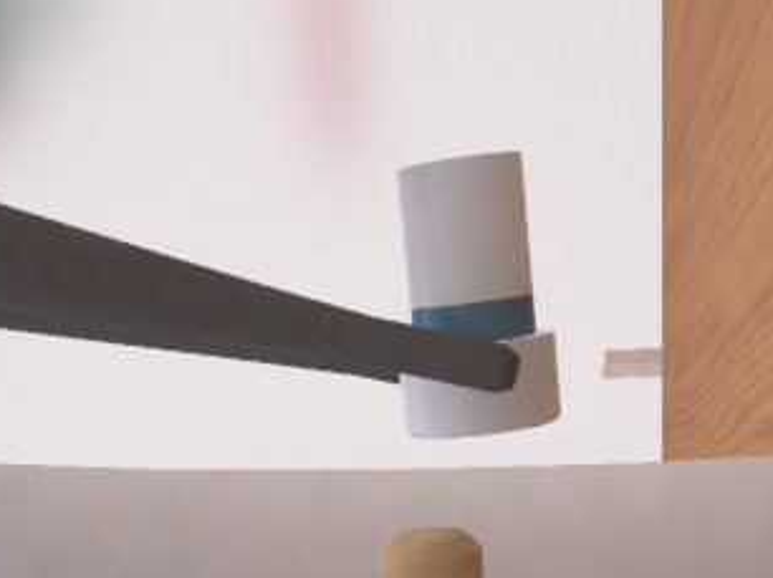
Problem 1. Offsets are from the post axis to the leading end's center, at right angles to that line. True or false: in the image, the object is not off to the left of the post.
True
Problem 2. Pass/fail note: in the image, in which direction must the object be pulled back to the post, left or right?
Left
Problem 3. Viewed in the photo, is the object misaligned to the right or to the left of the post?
Right
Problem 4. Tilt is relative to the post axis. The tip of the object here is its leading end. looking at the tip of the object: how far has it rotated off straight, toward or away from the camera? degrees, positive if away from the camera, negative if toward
+2°
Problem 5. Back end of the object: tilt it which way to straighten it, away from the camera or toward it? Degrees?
Away from the camera, 2°
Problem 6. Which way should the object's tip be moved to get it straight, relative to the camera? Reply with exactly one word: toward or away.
toward
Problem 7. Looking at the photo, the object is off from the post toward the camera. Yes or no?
No
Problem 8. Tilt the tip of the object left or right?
Left
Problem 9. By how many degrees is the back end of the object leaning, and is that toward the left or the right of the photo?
2°, toward the left.
